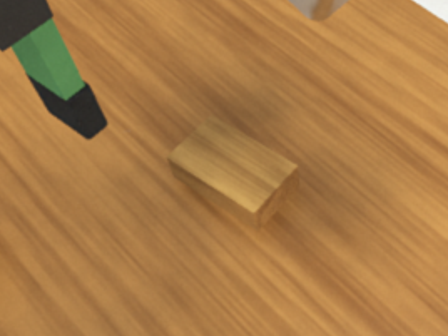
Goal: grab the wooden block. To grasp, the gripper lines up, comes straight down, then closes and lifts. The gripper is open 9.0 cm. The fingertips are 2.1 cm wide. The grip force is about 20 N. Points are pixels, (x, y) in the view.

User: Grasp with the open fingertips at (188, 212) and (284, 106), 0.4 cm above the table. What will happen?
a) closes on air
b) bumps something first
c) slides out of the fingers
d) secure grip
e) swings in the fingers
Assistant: d
